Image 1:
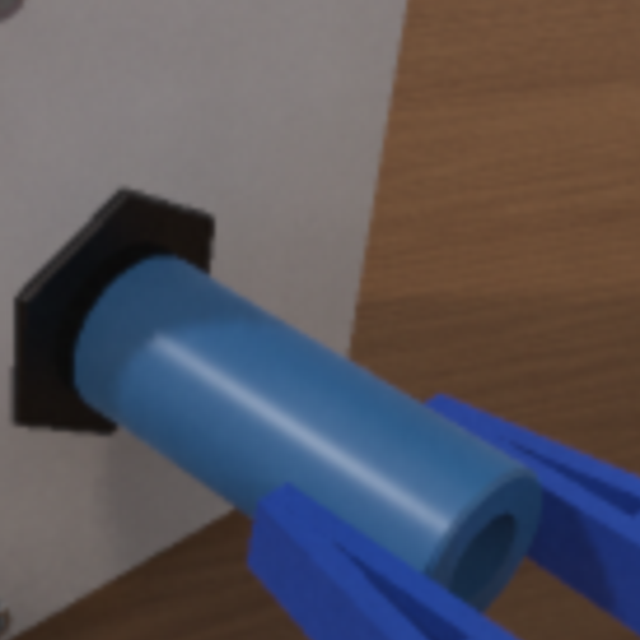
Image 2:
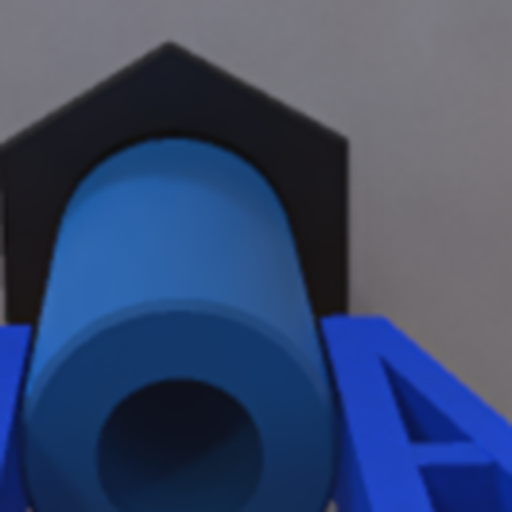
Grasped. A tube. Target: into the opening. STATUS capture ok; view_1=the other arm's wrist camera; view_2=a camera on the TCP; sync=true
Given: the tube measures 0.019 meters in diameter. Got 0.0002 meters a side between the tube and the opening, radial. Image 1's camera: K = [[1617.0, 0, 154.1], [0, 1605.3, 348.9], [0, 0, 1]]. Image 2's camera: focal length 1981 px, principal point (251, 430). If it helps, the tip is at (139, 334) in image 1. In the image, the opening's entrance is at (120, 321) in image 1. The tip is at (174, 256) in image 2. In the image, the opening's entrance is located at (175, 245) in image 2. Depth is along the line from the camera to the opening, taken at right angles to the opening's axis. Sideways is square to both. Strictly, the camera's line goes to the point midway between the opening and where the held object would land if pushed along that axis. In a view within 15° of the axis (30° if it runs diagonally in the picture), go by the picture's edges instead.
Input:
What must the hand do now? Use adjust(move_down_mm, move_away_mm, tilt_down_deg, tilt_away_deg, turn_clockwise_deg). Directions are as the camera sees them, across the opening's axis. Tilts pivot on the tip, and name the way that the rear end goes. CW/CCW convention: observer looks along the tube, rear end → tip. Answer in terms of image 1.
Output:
adjust(-0.1, 0.0, 0, 0, 0)
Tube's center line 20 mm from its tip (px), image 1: (270, 420)
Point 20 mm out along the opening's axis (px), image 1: (249, 405)
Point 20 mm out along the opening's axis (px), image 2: (177, 313)
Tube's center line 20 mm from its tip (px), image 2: (176, 326)
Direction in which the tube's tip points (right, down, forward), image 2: [-0.04, -0.33, 0.94]
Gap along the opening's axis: 3 mm
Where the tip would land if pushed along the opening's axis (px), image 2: (174, 246)
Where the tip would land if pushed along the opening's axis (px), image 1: (120, 321)

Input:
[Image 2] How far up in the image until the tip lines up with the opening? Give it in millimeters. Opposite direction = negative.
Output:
0
